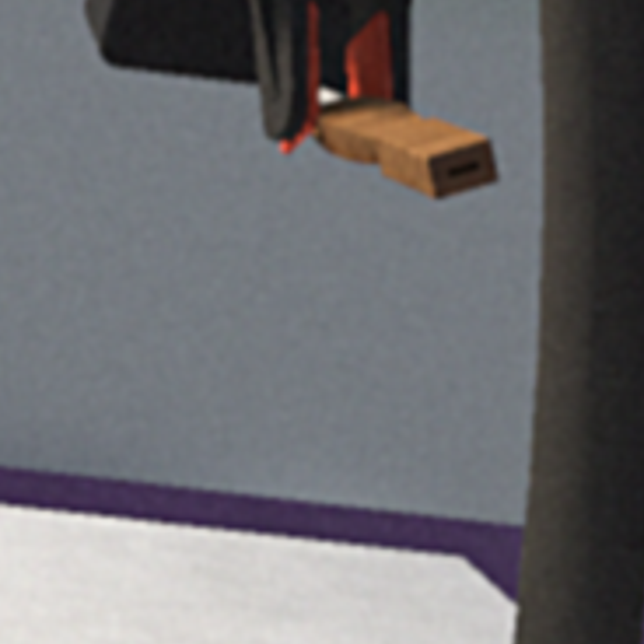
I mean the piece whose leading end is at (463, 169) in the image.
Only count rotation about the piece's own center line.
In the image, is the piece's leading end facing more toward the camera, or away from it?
Toward
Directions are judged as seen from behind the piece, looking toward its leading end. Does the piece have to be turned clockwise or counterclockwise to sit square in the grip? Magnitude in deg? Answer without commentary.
Counterclockwise, 23°
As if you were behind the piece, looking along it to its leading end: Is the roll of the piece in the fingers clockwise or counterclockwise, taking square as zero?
Clockwise
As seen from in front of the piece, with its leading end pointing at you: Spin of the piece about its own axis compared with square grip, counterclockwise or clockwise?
Counterclockwise
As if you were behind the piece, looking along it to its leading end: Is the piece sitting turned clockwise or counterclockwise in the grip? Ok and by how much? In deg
Clockwise, 23°
